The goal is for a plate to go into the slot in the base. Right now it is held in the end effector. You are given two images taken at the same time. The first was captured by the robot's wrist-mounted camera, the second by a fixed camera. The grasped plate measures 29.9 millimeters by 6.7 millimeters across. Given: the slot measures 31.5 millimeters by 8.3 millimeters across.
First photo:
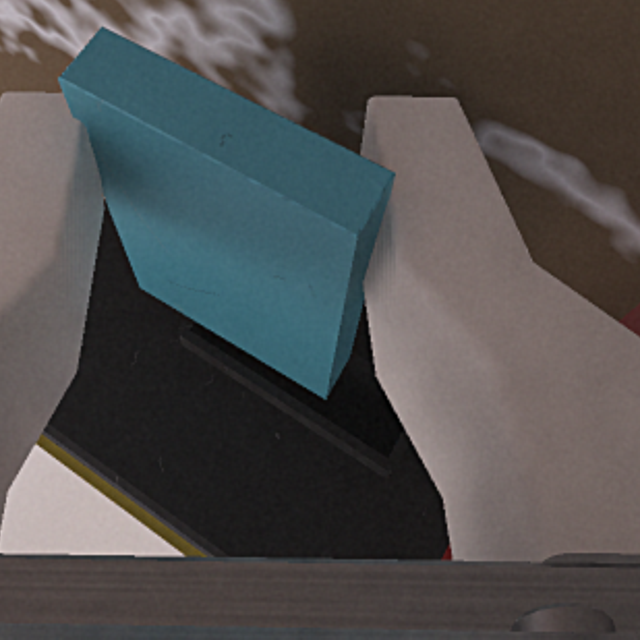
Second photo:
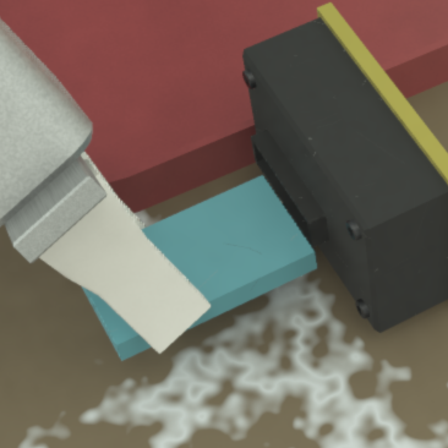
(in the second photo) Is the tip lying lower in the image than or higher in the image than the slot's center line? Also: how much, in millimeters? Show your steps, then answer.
Tip at (289,220), slot at (281,191)
Gap along the axis ≈ 2.4 mm
Pushed straight in, it lands at (298,216)
Its miss has a component of 30.3 px toward the bottom of the picture
Scale that way ≈ 3.84 px/mm
Offset = 30.3 / 3.84 = 7.9 mm
Final answer: lower, 7.9 mm

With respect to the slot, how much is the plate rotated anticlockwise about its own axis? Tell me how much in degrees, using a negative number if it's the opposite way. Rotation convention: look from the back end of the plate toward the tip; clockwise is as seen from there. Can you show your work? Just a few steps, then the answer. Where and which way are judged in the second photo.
Across its tip, its midline runs from (264,183) to (316,259)
Matched to the slot, that would run from (264,182) to (316,260)
So it's rolled about 2° anticlockwise
Final answer: 2

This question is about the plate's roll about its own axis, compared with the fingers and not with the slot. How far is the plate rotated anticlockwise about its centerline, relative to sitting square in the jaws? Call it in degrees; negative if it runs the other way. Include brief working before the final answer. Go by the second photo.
Across its tip, its midline runs from (264,183) to (316,259)
Square in the fingers, that would run from (271,207) to (309,234)
So it's rolled about 31° clockwise
Final answer: -31

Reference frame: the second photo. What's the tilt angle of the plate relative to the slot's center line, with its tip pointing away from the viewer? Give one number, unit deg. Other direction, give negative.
0

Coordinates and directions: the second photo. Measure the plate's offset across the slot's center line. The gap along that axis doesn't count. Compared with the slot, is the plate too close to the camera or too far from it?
Too close

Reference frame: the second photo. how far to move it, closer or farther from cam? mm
farther, 5.6 mm

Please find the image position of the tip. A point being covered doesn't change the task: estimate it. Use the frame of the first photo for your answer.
(242,321)

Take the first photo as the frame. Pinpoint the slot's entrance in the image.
(300,365)

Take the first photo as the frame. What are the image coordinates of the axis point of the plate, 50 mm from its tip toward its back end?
(221,144)

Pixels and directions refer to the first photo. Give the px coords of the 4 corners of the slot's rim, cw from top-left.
(222,282), (418,403), (388,458), (189,329)

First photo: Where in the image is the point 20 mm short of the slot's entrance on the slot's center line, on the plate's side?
(304,319)

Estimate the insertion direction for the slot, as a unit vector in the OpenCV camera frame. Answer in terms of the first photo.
[0.06, 0.49, 0.87]

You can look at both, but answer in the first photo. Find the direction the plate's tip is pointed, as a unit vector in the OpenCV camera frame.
[0.06, 0.49, 0.87]

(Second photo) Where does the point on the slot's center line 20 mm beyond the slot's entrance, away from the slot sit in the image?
(211,222)

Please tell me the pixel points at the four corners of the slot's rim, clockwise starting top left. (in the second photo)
(253,141), (307,222), (310,242), (256,161)

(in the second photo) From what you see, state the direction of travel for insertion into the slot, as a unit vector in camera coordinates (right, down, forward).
[0.86, -0.40, 0.31]

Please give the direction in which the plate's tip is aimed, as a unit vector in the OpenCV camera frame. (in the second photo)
[0.86, -0.40, 0.31]

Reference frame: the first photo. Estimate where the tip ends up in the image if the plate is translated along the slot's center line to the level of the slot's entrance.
(242,326)

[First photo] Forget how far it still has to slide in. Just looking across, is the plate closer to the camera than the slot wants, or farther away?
farther away

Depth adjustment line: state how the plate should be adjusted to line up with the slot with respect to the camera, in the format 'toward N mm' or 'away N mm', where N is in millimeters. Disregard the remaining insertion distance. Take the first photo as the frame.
toward 5.6 mm

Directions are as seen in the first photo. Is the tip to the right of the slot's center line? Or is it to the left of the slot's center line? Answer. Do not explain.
left

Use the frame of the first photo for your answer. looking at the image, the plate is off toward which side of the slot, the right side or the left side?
the left side
